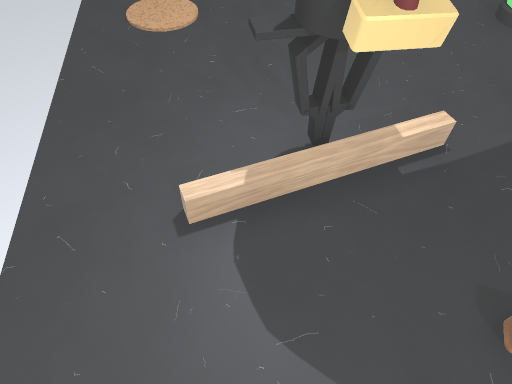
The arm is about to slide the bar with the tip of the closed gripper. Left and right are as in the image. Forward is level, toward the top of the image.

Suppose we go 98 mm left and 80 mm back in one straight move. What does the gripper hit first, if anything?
The bar
